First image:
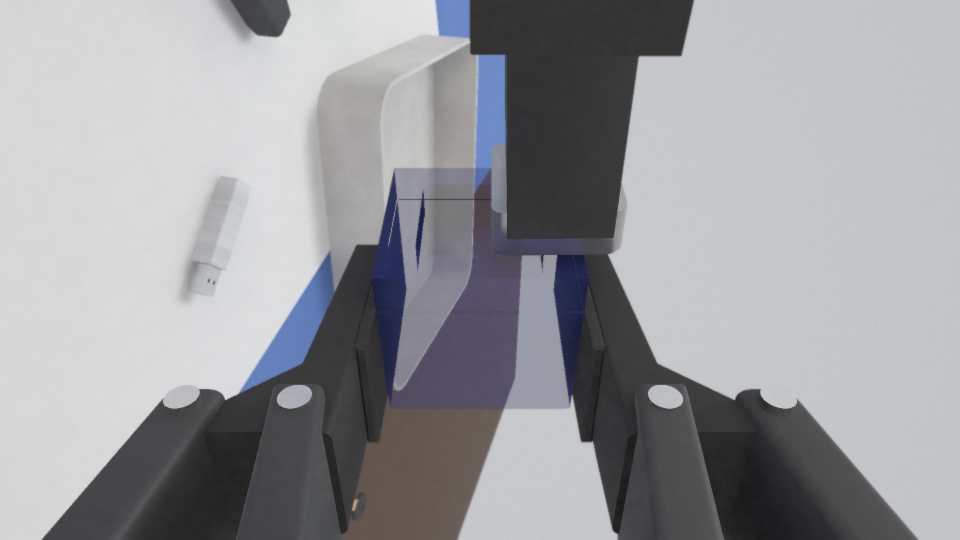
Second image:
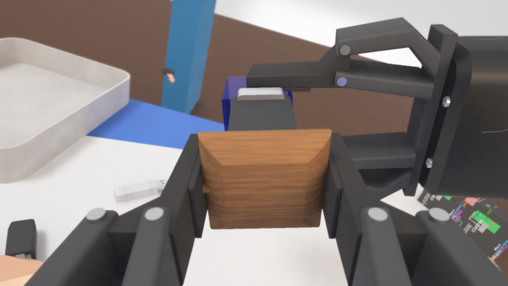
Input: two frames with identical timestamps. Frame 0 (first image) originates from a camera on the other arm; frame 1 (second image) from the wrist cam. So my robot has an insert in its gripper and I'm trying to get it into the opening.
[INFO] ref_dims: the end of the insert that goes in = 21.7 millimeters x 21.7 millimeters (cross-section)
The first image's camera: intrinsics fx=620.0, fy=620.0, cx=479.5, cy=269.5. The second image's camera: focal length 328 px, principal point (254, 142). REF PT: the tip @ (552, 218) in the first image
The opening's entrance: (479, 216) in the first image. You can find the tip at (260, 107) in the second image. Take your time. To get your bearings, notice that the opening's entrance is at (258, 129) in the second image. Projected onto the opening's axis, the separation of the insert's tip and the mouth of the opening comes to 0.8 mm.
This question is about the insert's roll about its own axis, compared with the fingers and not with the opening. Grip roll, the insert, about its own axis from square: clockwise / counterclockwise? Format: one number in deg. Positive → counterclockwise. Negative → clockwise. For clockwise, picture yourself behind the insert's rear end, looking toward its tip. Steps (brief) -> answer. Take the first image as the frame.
Across its tip, its midline runs from (495, 219) to (610, 217)
Square in the fingers, that would run from (495, 219) to (610, 217)
So it's rolled about 0°
Final answer: 0
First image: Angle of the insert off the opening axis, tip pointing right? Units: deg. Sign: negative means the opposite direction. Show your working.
Tip at (552, 218)
20 mm back along its center line: (558, 116)
If it were straight, that would be at (562, 114)
The difference has a component of 3.9 px left
At about 6.31 px/mm, that's 3.9 / 6.31 = 0.6 mm
Its rear end leans asin(0.6 / 20) = 2° that way, so its tip points right
Final answer: 2
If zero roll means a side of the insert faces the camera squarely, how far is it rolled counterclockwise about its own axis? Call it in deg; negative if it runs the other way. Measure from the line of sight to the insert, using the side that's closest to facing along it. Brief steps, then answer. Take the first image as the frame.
Across its tip, its midline runs from (495, 219) to (610, 217)
Square to the camera, that would run from (495, 215) to (611, 220)
So it's rolled about 6° counterclockwise
Final answer: 6
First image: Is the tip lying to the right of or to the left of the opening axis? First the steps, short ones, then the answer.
Tip at (552, 218), opening at (479, 216)
Gap along the axis ≈ 0.8 mm
Pushed straight in, it lands at (552, 221)
Its miss has a component of 72.8 px right
Scale that way ≈ 5.5 px/mm
Offset = 72.8 / 5.5 = 13.2 mm
Final answer: right
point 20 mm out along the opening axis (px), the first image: (479, 114)
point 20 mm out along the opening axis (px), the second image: (257, 150)
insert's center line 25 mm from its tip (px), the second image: (262, 133)
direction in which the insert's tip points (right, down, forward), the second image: [-0.01, -0.54, 0.84]
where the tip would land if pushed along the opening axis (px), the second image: (260, 106)
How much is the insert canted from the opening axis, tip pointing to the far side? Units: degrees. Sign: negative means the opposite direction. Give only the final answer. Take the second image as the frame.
-2
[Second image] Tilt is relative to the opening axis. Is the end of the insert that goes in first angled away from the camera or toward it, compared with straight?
toward
